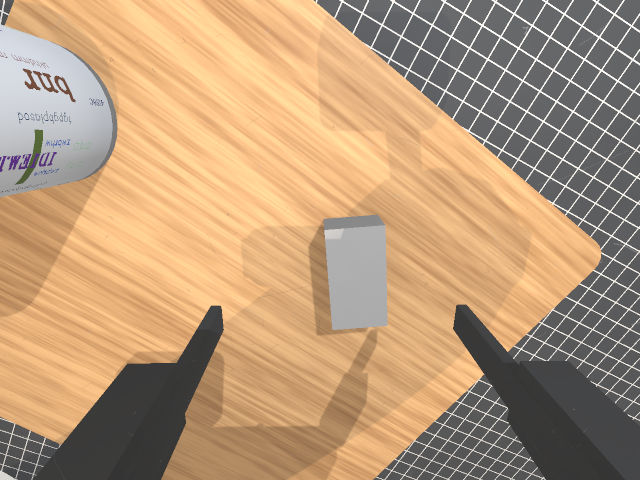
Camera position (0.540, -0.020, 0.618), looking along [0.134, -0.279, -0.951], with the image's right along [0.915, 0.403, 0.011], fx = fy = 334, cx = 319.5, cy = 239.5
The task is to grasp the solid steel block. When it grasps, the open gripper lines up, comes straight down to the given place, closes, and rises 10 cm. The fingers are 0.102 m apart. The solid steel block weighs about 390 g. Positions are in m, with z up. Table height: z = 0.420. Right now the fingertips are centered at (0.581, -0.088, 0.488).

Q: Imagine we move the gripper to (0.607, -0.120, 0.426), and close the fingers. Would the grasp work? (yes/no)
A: no

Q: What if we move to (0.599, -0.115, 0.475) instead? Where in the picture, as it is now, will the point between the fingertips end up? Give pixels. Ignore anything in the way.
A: (346, 357)

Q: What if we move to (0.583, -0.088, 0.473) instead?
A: (340, 302)

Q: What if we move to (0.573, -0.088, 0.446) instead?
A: (320, 271)

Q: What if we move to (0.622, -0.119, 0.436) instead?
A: (371, 334)
